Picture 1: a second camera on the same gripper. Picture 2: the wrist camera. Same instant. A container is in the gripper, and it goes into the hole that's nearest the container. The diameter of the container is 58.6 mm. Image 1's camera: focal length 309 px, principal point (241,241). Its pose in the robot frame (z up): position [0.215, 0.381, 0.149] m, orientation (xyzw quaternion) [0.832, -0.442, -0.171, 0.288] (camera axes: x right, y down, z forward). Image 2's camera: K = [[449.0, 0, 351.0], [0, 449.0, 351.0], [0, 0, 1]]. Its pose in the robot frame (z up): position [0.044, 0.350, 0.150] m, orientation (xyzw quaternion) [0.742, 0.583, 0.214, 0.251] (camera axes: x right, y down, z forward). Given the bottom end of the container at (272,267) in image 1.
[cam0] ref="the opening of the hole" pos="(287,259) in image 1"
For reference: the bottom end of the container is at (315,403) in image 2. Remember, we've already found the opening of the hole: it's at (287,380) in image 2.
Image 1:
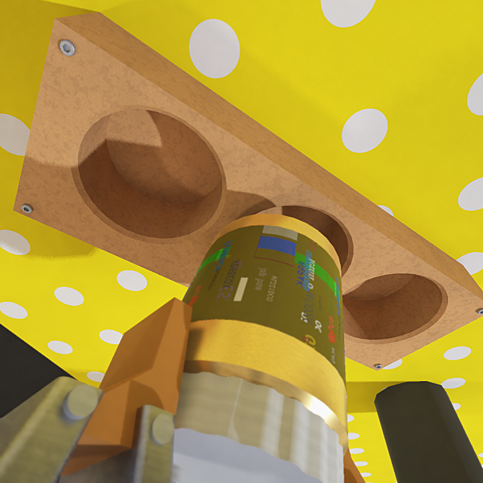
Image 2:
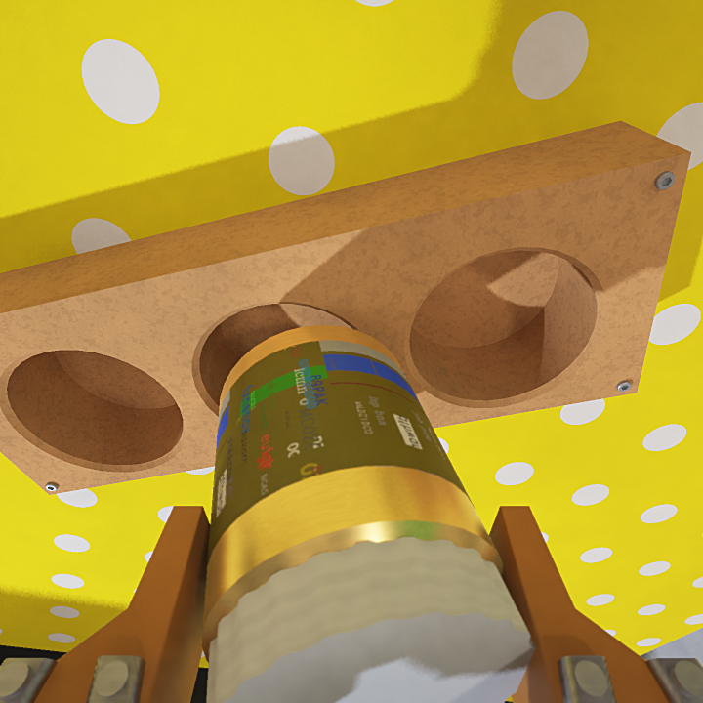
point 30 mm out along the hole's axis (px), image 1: (293,307)
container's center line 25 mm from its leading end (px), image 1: (263,309)
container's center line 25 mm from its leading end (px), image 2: (327,460)
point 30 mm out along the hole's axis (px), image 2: (278,450)
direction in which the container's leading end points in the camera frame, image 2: [-0.20, -0.52, 0.83]
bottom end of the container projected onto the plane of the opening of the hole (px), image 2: (317,376)
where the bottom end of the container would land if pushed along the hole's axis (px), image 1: (271,249)
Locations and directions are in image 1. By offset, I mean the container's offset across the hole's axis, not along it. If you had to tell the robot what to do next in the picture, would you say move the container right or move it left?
I'd say move it right.
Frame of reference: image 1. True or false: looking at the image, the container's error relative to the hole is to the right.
False
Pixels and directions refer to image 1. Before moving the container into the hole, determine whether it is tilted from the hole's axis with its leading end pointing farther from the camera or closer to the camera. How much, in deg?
4.7° farther
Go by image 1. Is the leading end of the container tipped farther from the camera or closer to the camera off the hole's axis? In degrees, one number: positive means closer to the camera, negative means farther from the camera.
-4.7
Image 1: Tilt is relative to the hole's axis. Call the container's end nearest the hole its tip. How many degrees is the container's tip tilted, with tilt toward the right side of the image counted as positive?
10.7°
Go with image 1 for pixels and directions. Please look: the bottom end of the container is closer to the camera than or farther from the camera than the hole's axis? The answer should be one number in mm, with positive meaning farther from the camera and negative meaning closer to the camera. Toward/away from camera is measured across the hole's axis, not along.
-7
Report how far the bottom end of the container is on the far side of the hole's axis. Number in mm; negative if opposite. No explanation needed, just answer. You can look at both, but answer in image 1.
-7
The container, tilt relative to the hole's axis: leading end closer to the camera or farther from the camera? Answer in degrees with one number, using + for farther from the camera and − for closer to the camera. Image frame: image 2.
7.5
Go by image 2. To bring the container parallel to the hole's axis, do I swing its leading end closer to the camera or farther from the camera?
closer
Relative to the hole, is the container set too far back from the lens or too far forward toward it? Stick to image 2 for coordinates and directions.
Too far forward toward the lens, 3 mm.
